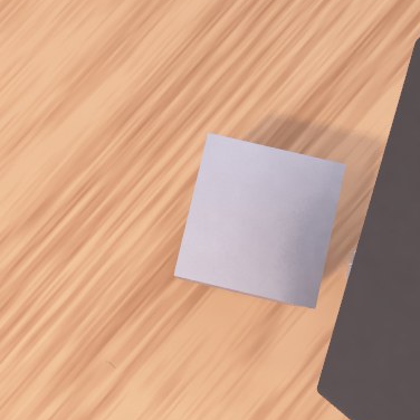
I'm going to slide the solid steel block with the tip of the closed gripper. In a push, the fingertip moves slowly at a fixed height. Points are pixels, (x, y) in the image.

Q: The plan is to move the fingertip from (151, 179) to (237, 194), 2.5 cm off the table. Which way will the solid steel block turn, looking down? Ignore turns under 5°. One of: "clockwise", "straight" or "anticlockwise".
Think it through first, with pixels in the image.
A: In the image, it goes mostly right.
The center of mass is at (252, 229).
The push's line passes above the center of mass.
Pushing right, above the center of mass, turns it clockwise.
Answer: clockwise
